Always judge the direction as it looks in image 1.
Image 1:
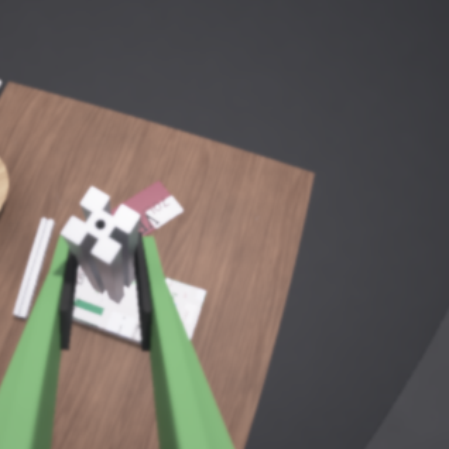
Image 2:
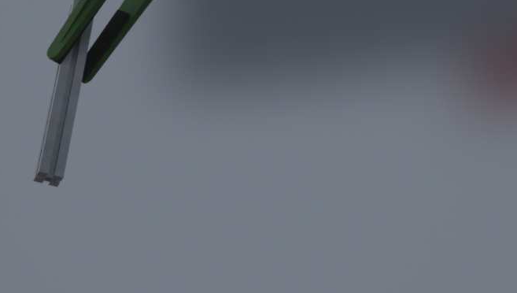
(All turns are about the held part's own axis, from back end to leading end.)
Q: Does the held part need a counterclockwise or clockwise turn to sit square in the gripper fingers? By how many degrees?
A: Counterclockwise, 31°
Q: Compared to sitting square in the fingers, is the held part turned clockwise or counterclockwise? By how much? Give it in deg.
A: Clockwise, 31°
